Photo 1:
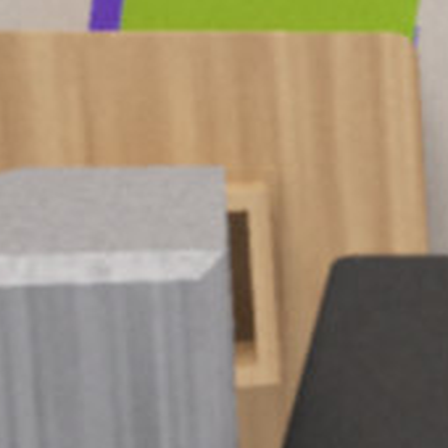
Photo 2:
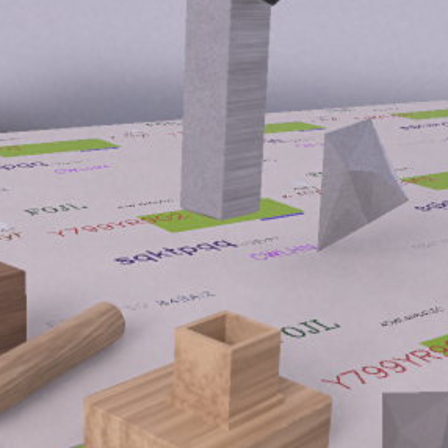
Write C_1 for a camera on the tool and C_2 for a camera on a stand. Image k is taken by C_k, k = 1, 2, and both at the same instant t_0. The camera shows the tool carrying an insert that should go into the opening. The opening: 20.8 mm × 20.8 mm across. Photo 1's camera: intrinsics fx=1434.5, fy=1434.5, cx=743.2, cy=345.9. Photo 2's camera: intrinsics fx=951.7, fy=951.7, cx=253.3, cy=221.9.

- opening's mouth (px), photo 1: (169, 292)
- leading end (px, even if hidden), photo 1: (132, 258)
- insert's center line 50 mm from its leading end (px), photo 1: (89, 324)
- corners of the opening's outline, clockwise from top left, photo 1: (74, 215), (248, 209), (259, 366), (88, 377)
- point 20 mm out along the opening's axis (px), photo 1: (163, 312)
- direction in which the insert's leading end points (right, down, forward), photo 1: [-0.34, -0.15, 0.93]
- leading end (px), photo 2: (220, 211)
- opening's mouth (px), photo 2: (228, 329)
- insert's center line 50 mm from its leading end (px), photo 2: (226, 55)
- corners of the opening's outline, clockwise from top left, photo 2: (185, 328), (226, 313), (271, 329), (230, 345)
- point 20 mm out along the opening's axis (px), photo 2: (231, 273)
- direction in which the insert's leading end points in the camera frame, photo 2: [-0.05, 0.96, 0.27]
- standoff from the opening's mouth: 43.5 mm
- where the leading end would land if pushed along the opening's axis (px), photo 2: (214, 336)
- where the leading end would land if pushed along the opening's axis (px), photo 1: (152, 227)
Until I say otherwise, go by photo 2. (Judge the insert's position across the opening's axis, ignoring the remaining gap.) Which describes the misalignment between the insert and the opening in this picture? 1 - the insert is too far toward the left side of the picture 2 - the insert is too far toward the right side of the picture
1
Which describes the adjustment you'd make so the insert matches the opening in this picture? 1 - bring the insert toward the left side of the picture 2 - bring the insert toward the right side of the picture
2
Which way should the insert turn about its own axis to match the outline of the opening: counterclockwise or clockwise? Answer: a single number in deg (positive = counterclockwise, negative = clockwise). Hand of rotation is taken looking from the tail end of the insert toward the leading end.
1
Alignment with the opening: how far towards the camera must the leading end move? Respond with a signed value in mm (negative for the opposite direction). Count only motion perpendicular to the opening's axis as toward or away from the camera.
-7.3
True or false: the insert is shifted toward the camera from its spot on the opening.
True
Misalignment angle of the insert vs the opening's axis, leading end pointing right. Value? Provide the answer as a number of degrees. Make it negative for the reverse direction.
0
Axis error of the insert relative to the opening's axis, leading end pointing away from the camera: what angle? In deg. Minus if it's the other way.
0
